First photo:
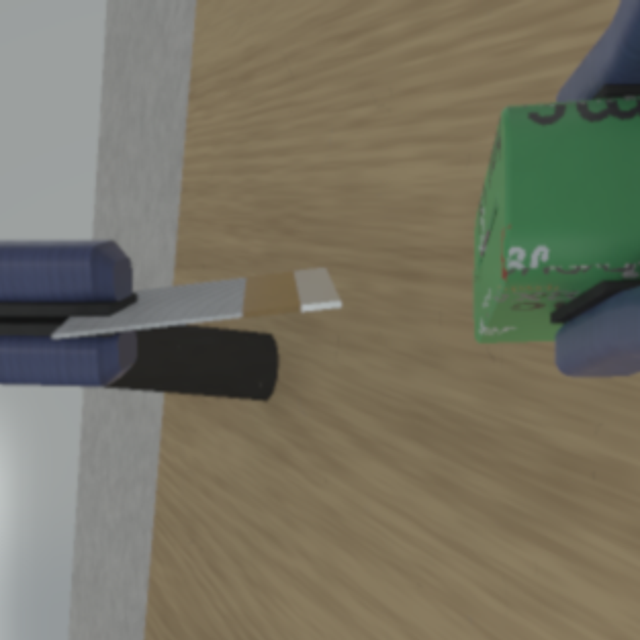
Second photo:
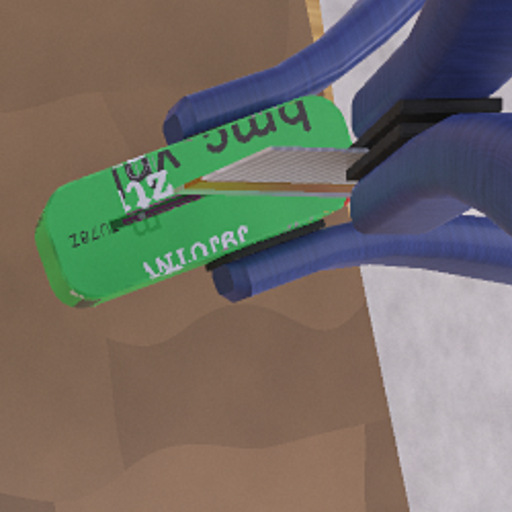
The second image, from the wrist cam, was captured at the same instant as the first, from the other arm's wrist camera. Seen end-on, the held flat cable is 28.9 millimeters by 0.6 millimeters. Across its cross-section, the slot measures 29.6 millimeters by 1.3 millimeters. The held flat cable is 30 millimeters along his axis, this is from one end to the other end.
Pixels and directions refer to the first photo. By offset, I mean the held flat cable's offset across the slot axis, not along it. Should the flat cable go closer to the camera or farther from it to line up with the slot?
Farther

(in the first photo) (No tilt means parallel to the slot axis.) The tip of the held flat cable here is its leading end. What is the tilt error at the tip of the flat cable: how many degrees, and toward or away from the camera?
7° away from the camera

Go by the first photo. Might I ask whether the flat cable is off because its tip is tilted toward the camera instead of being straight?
No

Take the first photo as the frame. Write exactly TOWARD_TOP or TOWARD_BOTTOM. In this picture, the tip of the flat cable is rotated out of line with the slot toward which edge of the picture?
TOWARD_TOP

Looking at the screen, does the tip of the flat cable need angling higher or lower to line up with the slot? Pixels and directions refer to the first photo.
Lower

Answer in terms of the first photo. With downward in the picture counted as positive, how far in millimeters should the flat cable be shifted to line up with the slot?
-4.5 mm
